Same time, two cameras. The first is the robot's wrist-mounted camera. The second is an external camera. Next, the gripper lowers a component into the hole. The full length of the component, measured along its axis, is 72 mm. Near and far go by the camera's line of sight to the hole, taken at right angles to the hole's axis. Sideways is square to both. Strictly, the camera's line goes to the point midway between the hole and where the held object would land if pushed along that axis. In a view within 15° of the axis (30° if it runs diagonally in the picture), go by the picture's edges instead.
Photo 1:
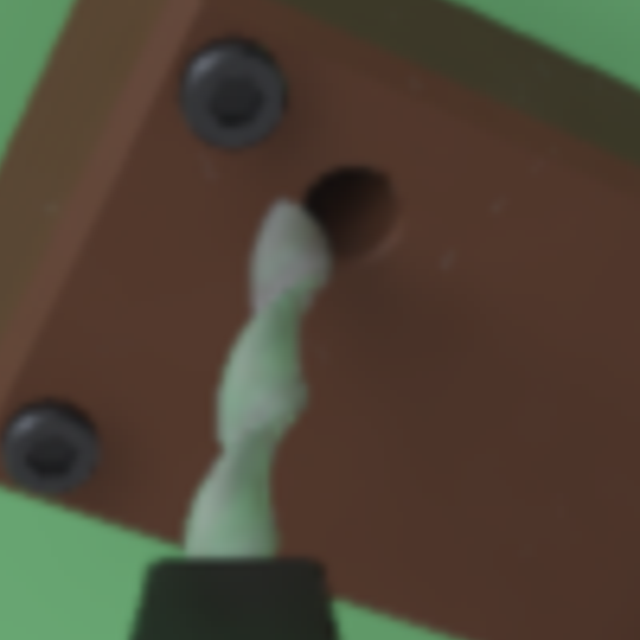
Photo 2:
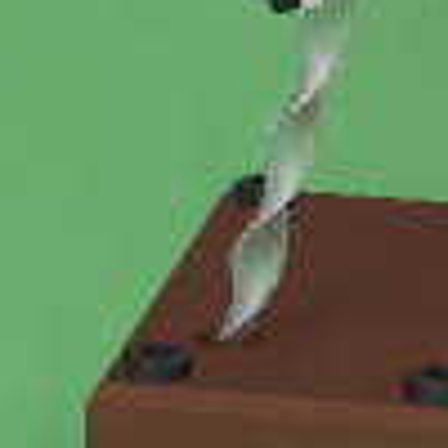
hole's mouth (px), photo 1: (350,216)
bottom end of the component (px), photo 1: (301,231)
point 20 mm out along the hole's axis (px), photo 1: (422,376)
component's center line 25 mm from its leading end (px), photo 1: (243,493)
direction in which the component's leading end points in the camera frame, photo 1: [0.15, -0.74, 0.65]
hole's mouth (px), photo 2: (227,337)
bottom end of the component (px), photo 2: (236,330)
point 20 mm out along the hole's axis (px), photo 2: (230,135)
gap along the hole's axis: 1.8 mm
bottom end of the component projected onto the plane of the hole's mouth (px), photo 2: (236,349)
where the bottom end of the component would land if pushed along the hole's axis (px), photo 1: (295,218)

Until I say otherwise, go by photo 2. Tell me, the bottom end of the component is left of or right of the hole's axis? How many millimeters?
right, 0.9 mm

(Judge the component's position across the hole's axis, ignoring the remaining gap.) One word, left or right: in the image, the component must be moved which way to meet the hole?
left

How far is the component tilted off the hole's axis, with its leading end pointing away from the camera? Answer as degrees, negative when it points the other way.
15.4

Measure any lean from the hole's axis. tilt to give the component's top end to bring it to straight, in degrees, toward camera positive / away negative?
-15.4°

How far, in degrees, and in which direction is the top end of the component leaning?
12.7° to the right

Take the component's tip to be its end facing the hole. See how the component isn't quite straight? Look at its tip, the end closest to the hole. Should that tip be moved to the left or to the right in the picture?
Right

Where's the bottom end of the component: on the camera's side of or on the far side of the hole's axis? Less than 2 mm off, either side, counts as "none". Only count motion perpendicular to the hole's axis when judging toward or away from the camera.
camera's side

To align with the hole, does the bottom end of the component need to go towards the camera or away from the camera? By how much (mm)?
away, 3.4 mm
